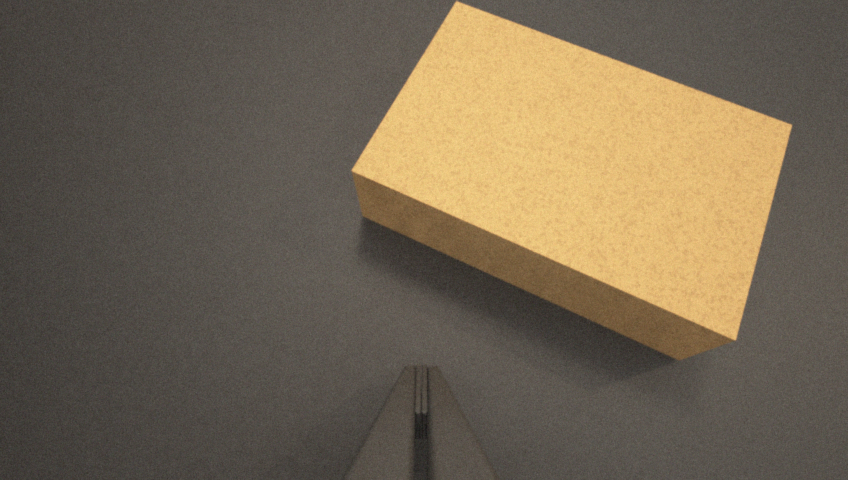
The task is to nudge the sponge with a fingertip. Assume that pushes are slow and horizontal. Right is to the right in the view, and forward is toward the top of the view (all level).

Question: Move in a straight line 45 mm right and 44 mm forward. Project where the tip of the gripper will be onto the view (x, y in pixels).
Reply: [586, 213]

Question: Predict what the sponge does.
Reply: It slides, and turns counterclockwise by about 20° (seen from above).

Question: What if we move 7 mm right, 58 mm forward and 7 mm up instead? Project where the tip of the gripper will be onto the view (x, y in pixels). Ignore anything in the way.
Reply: [446, 152]

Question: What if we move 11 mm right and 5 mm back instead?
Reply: [468, 400]

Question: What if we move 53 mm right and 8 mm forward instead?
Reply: [636, 343]
